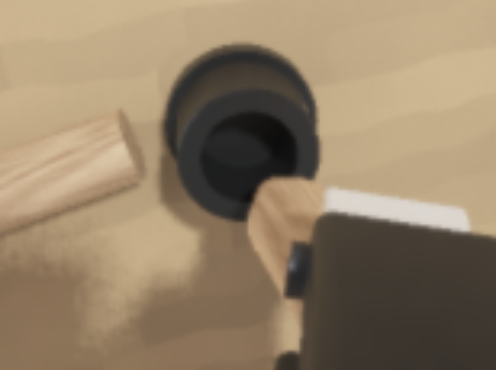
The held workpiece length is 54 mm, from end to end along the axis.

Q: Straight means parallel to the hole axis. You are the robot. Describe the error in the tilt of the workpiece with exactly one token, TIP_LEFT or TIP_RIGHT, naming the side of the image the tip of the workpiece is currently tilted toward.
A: TIP_LEFT
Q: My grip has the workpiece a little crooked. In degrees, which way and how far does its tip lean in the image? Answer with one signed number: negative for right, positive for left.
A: 11°
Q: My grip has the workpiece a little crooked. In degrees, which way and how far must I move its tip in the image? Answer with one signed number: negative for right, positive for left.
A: -11°
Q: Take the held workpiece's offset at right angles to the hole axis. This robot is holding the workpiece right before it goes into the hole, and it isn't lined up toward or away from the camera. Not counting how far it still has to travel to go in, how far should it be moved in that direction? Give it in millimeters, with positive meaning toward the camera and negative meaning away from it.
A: +4.5 mm
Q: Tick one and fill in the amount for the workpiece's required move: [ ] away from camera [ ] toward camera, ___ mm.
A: Toward camera, 4.5 mm
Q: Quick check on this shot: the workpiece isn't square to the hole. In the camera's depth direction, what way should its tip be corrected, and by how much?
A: Away from the camera, 5°
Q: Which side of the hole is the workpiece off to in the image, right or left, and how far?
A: Right, 2.4 mm
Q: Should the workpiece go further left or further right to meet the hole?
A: left
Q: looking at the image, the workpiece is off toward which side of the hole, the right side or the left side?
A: the right side
